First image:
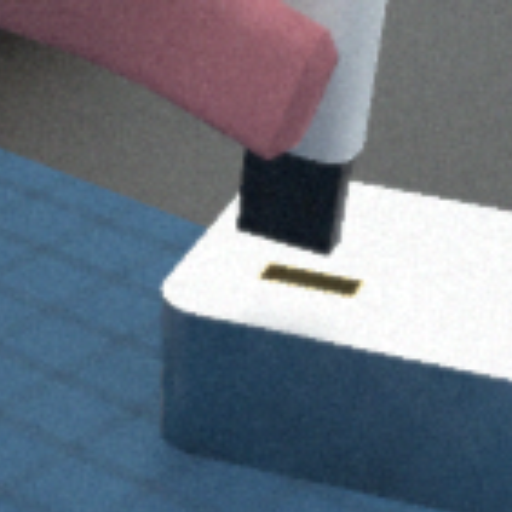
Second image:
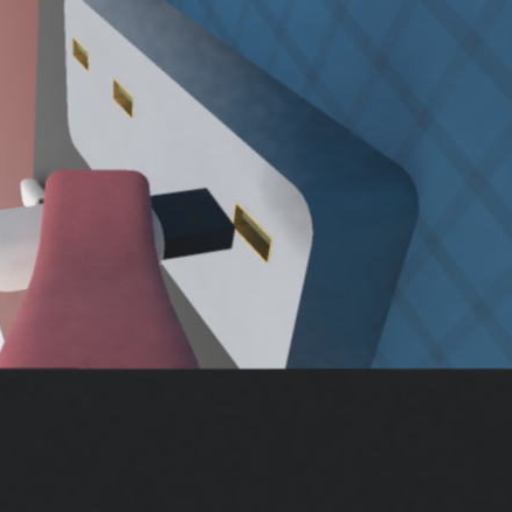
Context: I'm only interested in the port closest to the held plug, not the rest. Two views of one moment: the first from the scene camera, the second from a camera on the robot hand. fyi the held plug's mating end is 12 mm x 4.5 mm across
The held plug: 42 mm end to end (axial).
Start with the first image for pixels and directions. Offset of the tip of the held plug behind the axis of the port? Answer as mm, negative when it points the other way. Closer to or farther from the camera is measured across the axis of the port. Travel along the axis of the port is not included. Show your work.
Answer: The first image: tip at (287, 237), port at (311, 280)
The second image: tip at (219, 217), port at (251, 232)
Let g be the gap along the axis, d the offset away from the first image's camera, and s the offset to the right in the first image
s ≈ -3.2 mm
In the first image it looks 4.7 mm out along the axis: 0.9 g + 0.44 d = 4.7
In the second image it looks -3.5 mm across the axis (down is positive): 0.94 d - 0.35 s = -3.5
Solving: g = 7.6 mm, d = -4.9 mm
Answer: -4.9
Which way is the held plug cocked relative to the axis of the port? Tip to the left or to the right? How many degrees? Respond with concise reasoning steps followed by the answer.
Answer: Tip at (287, 237)
20 mm back along its center line: (310, 72)
If it were straight, that would be at (298, 69)
The difference has a component of 12.1 px to the right
At about 8.9 px/mm, that's 12.1 / 8.9 = 1.4 mm
Its back end leans asin(1.4 / 20) = 4° that way, so its tip points to the left
Answer: Left, 4°
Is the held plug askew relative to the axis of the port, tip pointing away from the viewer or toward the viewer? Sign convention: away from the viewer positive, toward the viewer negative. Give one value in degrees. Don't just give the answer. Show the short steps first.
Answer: Tip at (287, 237)
20 mm back along its center line: (310, 72)
If it were straight, that would be at (298, 69)
The difference has a component of 1.5 px toward the viewer
At about 3.41 px/mm, that's 1.5 / 3.41 = 0.4 mm
Its back end leans asin(0.4 / 20) = 1° that way, so its tip points away from the viewer
Answer: +1
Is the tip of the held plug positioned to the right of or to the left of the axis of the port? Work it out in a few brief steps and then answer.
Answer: Tip at (287, 237), port at (311, 280)
Gap along the axis ≈ 7.6 mm
Pushed straight in, it lands at (284, 296)
Its miss has a component of 26.0 px to the left
Scale that way ≈ 8.17 px/mm
Offset = 26.0 / 8.17 = 3.2 mm
Answer: Left
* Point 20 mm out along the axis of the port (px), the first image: (322, 120)
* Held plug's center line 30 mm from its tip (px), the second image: (38, 245)
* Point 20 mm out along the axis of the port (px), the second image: (143, 255)
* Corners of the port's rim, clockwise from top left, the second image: (236, 203), (271, 239), (267, 263), (233, 226)
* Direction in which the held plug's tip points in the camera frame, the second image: [0.96, -0.17, 0.24]
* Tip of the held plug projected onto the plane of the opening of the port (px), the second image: (260, 209)
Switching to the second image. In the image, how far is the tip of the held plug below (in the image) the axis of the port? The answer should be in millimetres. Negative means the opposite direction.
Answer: -3.5
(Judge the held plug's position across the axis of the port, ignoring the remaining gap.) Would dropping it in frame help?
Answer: Yes
